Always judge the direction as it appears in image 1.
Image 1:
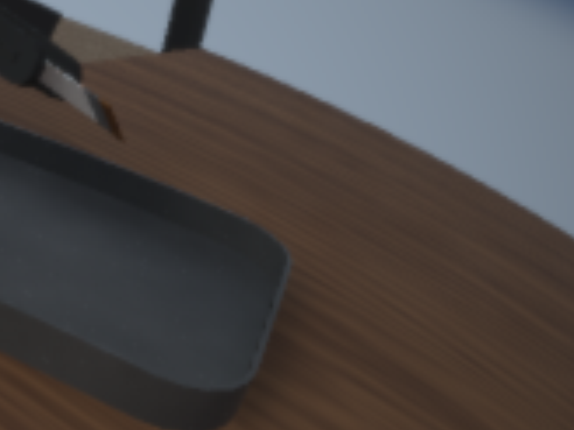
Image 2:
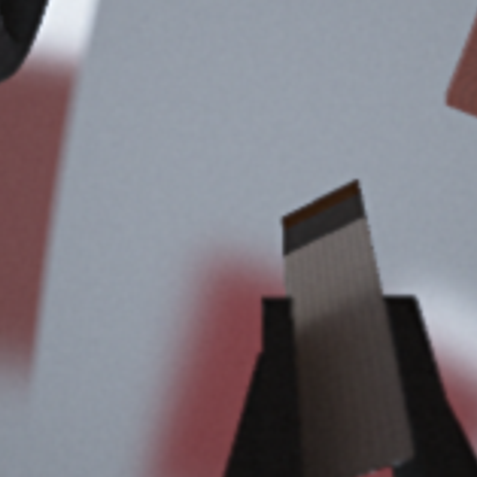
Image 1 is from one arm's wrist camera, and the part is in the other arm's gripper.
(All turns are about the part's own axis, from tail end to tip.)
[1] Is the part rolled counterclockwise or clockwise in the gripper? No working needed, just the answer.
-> clockwise
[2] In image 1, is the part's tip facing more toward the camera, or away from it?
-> toward
